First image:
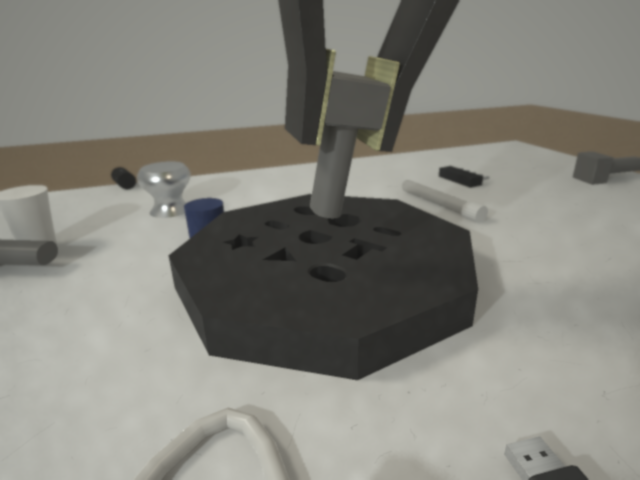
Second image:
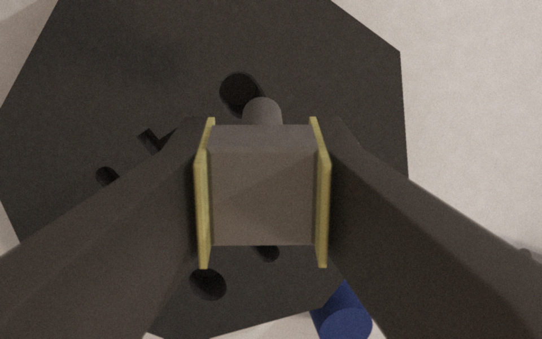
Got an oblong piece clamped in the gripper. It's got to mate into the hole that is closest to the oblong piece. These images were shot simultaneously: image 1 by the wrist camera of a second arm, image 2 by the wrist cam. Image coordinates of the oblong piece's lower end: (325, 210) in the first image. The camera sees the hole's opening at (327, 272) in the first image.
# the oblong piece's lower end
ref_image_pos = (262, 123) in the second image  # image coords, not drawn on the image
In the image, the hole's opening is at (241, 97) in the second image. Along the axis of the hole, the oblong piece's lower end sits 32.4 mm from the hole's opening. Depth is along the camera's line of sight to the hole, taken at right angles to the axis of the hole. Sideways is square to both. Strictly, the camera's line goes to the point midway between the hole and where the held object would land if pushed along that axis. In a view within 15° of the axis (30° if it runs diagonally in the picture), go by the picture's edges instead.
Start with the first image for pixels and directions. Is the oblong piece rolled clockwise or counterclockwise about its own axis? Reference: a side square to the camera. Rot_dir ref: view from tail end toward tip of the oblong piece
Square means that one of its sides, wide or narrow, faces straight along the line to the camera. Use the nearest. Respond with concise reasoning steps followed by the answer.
Across its tip, its midline runs from (312, 210) to (337, 210)
Square to the camera, that would run from (311, 207) to (338, 212)
So it's rolled about 24° counterclockwise
Answer: counterclockwise

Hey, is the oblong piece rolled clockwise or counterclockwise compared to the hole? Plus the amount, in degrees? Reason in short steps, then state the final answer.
Across its tip, its midline runs from (312, 210) to (337, 210)
Matched to the hole, that would run from (316, 213) to (333, 207)
So it's rolled about 33° clockwise
Answer: 33 degrees clockwise

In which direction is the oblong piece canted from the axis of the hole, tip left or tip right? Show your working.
Tip at (325, 210)
50 mm back along its center line: (347, 91)
If it were straight, that would be at (322, 89)
The difference has a component of 25.0 px right
At about 2.59 px/mm, that's 25.0 / 2.59 = 9.7 mm
Its tail end leans asin(9.7 / 50) = 11° that way, so its tip points left
Answer: left

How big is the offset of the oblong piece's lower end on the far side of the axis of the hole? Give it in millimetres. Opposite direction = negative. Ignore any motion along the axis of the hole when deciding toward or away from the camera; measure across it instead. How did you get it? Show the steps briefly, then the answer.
The first image: tip at (325, 210), hole at (327, 272)
The second image: tip at (262, 123), hole at (241, 97)
Let g be the gap along the axis, d the offset away from the first image's camera, and s the offset to the right in the first image
s ≈ -0.5 mm
In the first image it looks 26.9 mm out along the axis: 0.87 g + 0.5 d = 26.9
In the second image it looks 2.2 mm across the axis (right is positive): -0.69 d - 0.73 s = 2.2
Solving: g = 32.4 mm, d = -2.7 mm
Answer: -2.7
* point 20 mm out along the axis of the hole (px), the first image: (326, 233)
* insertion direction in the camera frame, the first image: [0.02, 0.91, 0.41]
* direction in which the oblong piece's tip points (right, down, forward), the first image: [-0.17, 0.90, 0.41]
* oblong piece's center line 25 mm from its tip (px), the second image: (262, 150)
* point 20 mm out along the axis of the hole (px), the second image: (251, 116)
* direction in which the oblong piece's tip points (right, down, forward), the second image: [-0.02, -0.37, 0.93]
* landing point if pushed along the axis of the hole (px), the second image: (245, 91)
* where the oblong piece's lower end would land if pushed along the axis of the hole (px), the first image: (326, 274)
